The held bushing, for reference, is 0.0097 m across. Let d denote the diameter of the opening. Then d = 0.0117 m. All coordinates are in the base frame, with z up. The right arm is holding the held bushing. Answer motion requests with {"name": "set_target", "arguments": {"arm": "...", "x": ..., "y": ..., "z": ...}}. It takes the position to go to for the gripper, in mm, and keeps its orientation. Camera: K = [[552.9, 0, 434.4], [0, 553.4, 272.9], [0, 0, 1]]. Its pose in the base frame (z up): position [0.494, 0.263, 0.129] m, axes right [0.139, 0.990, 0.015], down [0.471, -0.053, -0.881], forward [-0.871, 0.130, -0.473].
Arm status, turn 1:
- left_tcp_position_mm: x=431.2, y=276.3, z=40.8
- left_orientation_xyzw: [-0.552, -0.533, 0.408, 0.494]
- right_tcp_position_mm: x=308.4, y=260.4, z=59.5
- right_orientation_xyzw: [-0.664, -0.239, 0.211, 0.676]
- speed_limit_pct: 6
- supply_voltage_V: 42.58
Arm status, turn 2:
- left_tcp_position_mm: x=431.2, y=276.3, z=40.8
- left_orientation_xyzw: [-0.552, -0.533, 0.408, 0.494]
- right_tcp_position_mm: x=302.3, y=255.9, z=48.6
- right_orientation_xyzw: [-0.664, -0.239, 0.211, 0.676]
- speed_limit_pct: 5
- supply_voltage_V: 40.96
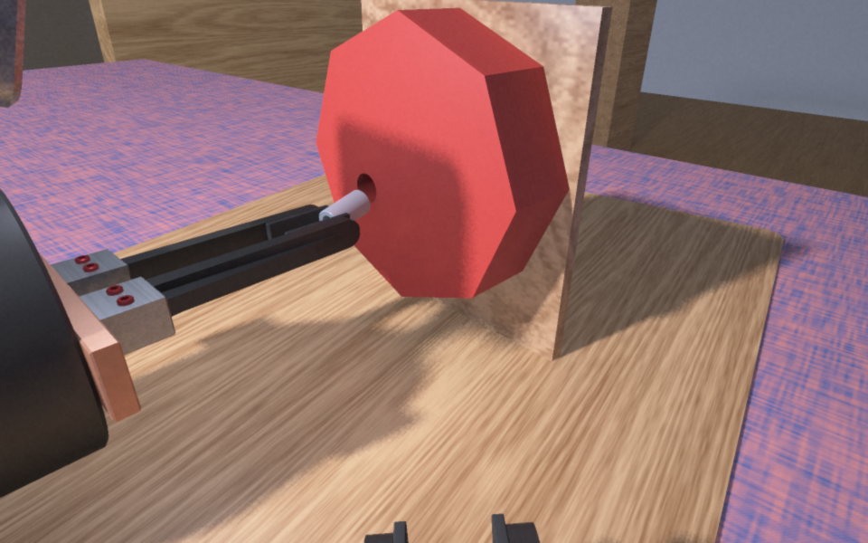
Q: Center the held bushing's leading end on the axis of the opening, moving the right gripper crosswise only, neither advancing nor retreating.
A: {"name": "set_target", "arguments": {"arm": "right", "x": 302.6, "y": 256.1, "z": 53.3}}
